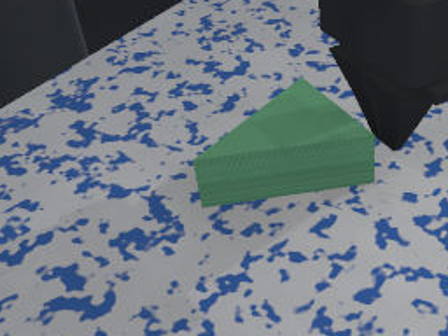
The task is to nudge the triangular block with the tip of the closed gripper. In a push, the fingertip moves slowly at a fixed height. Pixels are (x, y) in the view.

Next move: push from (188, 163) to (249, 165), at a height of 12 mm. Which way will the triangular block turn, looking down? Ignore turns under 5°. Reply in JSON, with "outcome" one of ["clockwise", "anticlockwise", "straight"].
{"outcome": "anticlockwise"}
